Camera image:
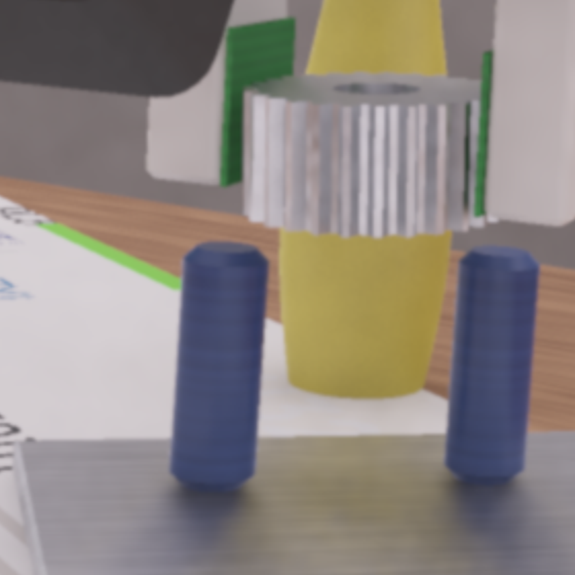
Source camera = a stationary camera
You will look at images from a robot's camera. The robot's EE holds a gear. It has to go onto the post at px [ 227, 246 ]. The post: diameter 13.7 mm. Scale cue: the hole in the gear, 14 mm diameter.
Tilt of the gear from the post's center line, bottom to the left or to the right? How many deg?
right, 3.2°

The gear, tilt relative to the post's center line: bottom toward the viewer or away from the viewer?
away

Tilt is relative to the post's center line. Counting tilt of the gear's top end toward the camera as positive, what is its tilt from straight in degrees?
2.1°
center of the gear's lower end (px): x=375, y=210
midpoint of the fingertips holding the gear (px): x=376, y=190
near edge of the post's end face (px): x=225, y=252
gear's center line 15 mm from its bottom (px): x=376, y=117
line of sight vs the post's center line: 79.9°
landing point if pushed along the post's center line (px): x=372, y=254
